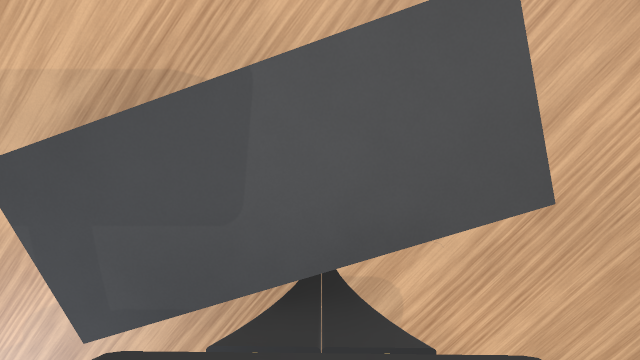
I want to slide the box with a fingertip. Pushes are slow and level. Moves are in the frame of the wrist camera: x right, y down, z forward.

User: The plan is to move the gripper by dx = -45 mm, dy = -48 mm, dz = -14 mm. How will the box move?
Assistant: It slides, and turns clockwise by about 25° (seen from above).

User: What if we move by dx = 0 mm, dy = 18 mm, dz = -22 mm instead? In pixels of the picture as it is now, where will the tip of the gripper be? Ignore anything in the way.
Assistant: (322, 339)

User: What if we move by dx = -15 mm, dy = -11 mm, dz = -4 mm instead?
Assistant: (285, 250)
